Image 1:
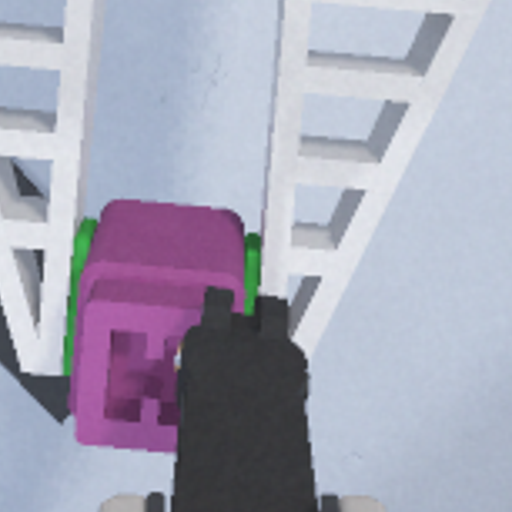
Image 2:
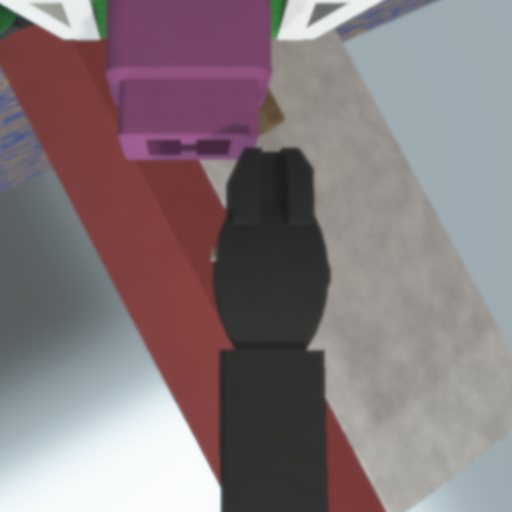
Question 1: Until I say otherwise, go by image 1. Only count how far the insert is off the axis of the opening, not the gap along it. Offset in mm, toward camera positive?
7.6 mm
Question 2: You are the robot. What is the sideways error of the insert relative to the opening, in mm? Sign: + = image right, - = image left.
+8.7 mm
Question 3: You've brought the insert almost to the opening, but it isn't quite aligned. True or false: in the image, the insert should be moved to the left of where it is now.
True
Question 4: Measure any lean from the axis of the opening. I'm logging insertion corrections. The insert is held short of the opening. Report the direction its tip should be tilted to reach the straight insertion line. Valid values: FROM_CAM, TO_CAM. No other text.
TO_CAM
